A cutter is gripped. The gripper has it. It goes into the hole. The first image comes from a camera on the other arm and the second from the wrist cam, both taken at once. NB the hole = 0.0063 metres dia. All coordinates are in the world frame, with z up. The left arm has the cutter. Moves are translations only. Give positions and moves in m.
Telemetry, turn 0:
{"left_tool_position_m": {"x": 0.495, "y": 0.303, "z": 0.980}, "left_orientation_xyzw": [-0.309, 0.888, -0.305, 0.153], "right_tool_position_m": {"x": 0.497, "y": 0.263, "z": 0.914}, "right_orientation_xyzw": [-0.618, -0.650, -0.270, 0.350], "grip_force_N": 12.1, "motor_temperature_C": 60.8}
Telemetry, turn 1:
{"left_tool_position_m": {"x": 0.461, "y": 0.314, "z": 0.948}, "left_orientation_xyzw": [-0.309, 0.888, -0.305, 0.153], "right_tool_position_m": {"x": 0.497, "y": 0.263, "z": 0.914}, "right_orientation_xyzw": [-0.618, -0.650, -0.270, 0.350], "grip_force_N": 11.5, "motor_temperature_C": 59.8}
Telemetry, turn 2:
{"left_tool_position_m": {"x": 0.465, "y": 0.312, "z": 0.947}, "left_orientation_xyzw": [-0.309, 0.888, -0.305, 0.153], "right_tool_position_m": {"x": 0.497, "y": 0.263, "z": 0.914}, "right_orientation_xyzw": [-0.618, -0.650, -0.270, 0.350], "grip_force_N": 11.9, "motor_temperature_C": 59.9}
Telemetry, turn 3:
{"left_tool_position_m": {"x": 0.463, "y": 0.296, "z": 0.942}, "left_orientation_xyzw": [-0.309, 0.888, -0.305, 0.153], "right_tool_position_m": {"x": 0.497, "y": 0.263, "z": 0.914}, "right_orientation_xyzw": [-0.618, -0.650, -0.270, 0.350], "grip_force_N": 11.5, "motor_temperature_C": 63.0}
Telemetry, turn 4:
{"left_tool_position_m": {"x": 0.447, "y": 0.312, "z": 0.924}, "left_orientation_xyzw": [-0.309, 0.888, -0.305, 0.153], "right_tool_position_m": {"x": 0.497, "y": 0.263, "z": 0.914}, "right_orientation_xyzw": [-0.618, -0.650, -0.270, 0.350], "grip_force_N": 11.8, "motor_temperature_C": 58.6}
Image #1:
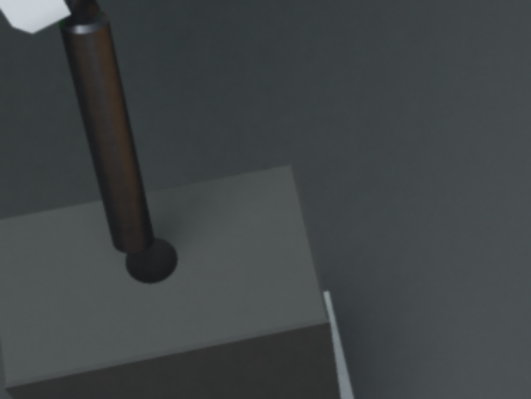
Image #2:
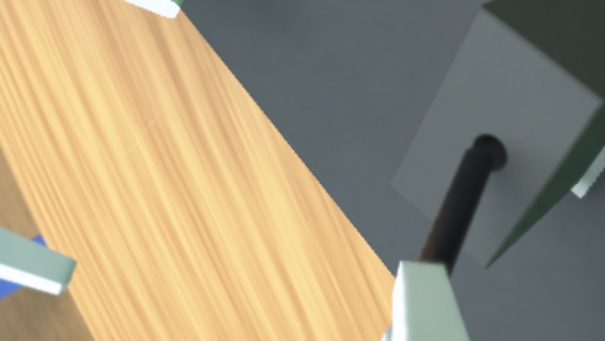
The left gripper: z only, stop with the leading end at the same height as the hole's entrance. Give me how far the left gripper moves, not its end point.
{"x": 0.000, "y": 0.000, "z": -0.004}
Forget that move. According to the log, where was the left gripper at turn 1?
{"x": 0.461, "y": 0.314, "z": 0.948}
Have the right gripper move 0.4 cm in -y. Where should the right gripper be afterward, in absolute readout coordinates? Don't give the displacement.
{"x": 0.497, "y": 0.259, "z": 0.914}
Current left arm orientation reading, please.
[-0.309, 0.888, -0.305, 0.153]
